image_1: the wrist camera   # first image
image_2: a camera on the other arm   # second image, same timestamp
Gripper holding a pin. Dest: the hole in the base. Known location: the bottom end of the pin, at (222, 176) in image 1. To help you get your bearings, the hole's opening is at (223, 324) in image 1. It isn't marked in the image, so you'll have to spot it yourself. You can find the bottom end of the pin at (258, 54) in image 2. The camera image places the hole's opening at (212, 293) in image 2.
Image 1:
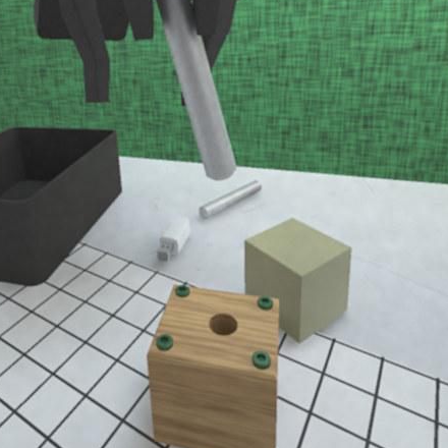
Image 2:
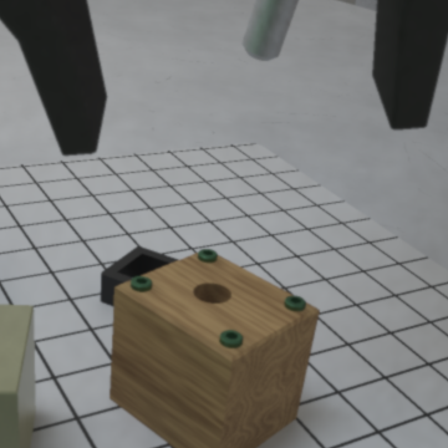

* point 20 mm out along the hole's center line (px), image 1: (222, 281)
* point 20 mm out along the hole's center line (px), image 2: (220, 233)
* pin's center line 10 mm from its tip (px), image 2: (271, 17)
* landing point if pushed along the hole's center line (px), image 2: (227, 278)
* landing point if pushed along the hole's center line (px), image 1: (226, 345)
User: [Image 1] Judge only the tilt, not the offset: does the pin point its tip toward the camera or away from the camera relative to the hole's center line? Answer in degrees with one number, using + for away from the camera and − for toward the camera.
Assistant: -2
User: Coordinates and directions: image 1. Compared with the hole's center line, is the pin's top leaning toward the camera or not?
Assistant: no
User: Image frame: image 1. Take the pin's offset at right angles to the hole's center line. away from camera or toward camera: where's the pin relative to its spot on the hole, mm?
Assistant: toward camera, 10 mm
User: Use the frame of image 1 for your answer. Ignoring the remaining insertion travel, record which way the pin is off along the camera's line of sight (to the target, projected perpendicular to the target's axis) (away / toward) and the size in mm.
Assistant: Toward, 10 mm
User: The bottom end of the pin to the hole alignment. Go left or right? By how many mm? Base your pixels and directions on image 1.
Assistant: left, 1 mm
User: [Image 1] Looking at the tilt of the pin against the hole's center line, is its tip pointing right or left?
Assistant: right
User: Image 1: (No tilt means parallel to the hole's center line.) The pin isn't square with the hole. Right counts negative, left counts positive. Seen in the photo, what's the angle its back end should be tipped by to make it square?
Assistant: -13°
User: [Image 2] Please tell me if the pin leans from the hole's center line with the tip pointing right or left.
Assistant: left
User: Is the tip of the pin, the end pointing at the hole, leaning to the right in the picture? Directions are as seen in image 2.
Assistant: No
